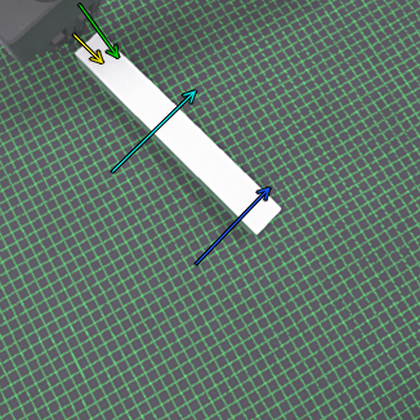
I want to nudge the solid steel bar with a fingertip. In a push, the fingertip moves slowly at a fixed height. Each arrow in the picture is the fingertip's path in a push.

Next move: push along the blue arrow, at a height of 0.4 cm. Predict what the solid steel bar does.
It slides, and turns counterclockwise by about 30° (seen from above).
